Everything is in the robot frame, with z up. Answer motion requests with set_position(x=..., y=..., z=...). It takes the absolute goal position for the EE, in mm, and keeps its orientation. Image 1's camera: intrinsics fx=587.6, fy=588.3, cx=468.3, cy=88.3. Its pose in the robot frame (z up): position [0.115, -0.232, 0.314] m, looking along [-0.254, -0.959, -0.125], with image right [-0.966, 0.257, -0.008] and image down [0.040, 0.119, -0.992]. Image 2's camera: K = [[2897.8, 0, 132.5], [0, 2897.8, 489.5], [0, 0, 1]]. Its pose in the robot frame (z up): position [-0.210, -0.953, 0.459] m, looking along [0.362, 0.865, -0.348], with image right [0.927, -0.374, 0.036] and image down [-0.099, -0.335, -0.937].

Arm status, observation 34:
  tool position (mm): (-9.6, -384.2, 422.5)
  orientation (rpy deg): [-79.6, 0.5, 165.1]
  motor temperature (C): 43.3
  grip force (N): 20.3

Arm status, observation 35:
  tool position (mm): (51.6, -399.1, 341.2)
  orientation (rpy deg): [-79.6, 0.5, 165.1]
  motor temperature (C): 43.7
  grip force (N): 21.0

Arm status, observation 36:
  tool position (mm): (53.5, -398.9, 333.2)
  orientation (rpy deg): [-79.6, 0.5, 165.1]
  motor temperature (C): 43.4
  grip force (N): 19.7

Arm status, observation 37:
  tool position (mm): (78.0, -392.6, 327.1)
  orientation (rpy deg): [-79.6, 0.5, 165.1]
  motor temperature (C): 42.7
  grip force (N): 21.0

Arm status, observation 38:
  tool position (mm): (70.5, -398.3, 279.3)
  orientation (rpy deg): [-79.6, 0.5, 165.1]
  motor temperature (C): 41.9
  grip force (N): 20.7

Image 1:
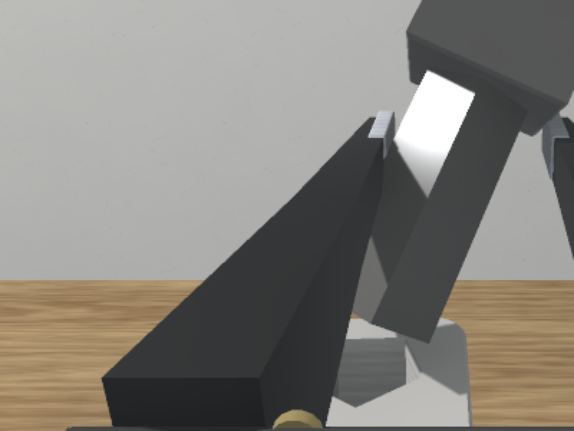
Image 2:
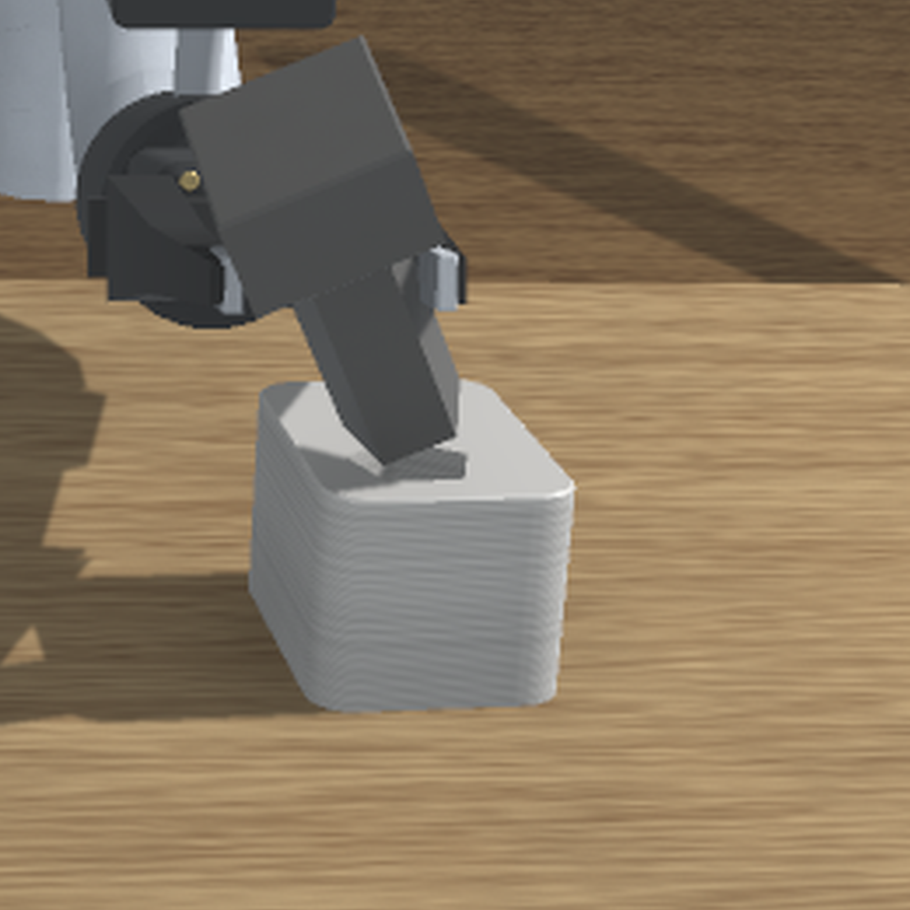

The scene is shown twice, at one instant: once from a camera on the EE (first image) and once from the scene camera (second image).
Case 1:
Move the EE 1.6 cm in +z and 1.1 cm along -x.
set_position(x=59.5, y=-398.3, z=295.3)
